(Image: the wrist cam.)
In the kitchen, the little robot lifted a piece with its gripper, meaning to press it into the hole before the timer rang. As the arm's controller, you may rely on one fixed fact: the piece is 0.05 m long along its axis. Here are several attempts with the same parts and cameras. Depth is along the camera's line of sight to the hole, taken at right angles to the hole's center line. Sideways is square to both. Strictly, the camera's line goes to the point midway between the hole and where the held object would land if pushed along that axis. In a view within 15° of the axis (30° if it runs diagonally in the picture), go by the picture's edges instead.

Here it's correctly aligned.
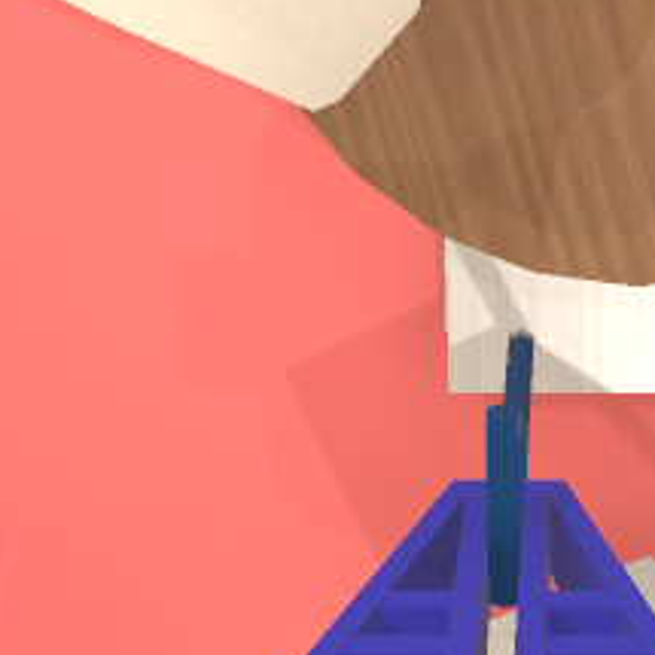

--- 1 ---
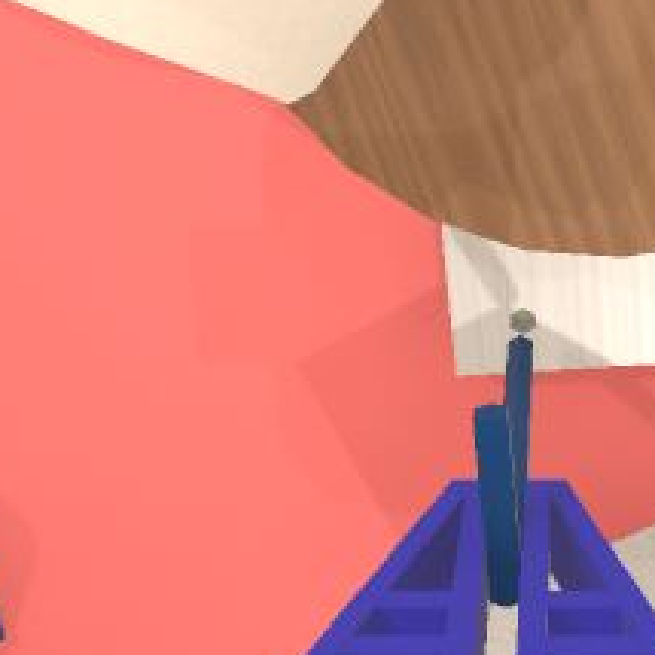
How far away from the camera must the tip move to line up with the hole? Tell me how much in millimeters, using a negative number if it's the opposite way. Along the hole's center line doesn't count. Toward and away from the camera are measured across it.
-0.1

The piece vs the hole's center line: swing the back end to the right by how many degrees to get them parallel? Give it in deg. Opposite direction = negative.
0

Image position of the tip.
(521, 347)

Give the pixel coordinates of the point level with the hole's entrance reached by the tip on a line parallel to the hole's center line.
(522, 321)

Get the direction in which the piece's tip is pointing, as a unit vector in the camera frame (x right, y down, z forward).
[0.00, -0.30, 0.95]

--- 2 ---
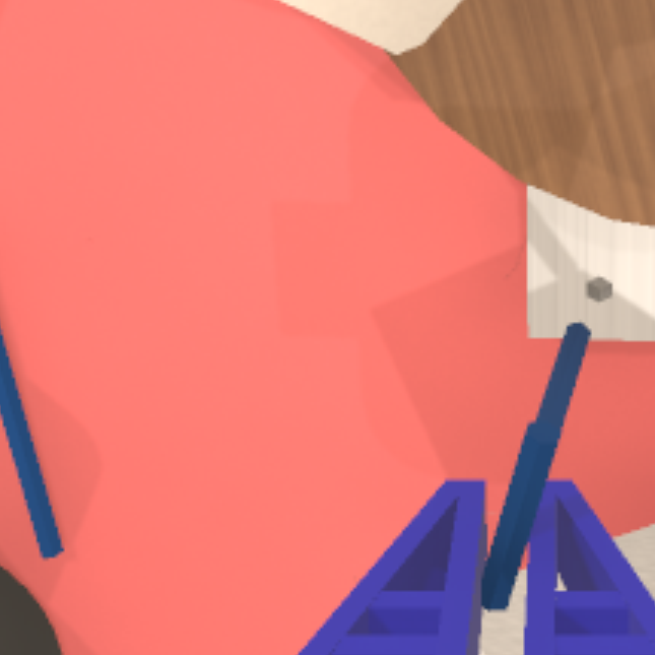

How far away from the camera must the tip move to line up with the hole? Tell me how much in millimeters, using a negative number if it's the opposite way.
-2.1

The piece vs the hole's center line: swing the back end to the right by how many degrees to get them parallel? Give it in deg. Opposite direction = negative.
5

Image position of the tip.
(578, 333)

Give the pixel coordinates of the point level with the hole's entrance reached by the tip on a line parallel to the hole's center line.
(582, 302)

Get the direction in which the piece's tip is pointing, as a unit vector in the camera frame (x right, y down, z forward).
[0.16, -0.35, 0.92]

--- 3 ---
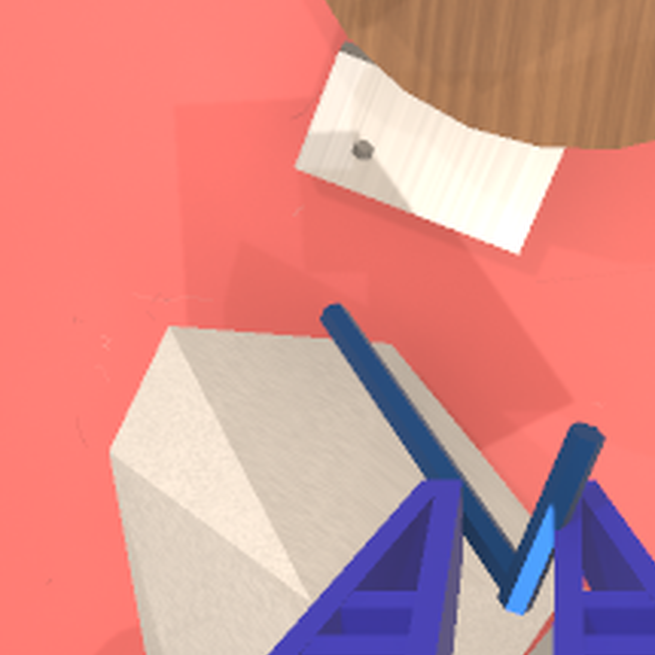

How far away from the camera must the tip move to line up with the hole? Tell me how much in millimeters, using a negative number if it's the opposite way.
3.3

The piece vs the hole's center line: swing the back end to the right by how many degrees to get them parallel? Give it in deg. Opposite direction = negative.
-30

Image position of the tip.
(332, 313)

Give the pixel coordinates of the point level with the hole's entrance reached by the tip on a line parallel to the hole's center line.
(394, 141)

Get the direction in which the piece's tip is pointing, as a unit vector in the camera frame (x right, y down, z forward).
[-0.47, -0.42, 0.77]

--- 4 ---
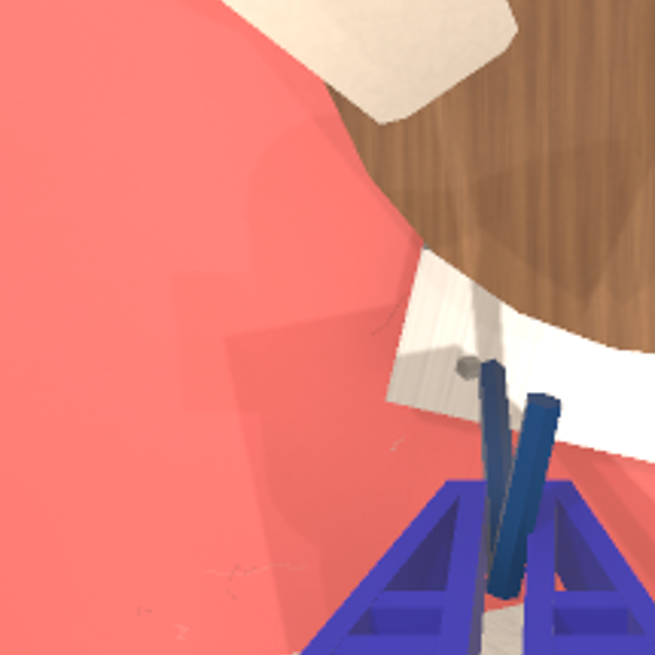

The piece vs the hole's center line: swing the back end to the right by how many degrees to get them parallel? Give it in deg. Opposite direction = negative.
-4

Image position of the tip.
(491, 371)

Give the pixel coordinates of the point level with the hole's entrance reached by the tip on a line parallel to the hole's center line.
(491, 368)

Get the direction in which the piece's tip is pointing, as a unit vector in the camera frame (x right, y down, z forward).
[-0.08, -0.22, 0.97]

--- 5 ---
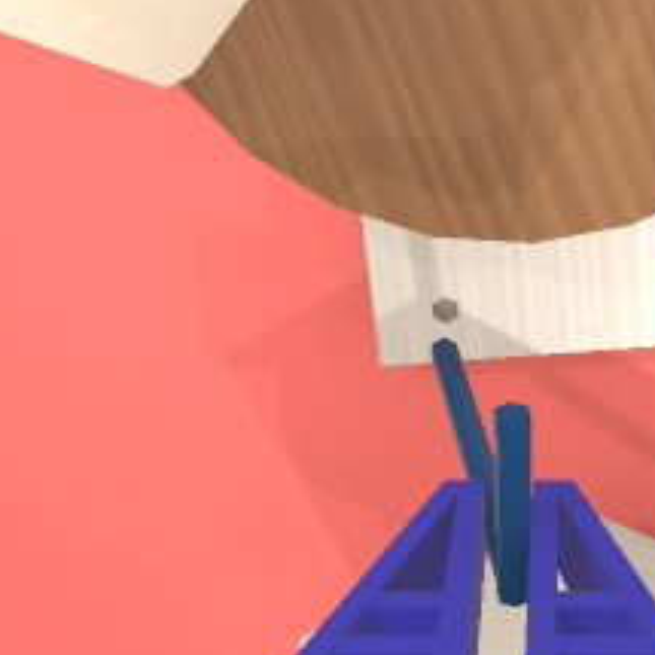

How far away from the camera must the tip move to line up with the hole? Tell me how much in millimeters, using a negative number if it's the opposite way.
-1.7

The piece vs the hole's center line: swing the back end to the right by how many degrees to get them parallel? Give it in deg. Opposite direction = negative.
-12

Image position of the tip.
(443, 349)

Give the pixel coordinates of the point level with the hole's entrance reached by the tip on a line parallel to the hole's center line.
(448, 323)

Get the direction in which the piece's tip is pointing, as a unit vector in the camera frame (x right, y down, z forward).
[-0.21, -0.30, 0.93]

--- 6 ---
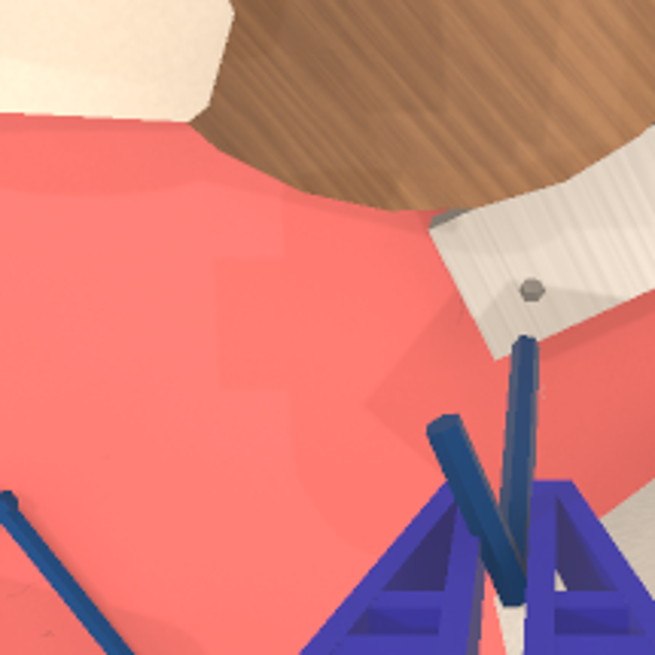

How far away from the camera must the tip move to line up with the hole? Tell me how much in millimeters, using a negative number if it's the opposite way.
0.9

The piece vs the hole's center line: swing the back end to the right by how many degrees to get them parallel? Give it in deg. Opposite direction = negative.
0

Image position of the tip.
(525, 346)

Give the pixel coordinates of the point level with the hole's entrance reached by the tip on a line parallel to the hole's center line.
(529, 284)

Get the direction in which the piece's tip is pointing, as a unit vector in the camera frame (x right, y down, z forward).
[0.00, -0.30, 0.95]

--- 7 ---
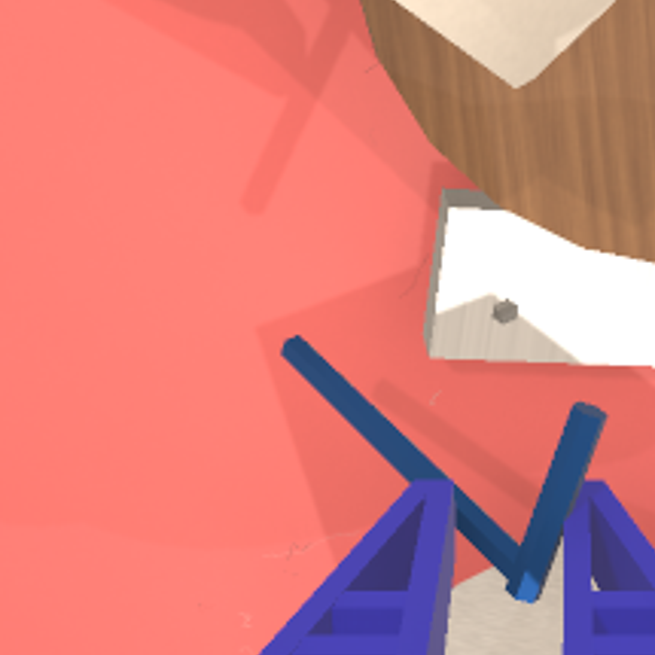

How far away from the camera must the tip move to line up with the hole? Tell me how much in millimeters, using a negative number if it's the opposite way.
9.0

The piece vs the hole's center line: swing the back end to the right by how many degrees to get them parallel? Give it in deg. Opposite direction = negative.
-22

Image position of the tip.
(293, 347)

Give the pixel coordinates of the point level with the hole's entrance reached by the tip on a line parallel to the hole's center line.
(288, 301)

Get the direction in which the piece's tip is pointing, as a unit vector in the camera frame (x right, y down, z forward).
[-0.58, -0.33, 0.75]
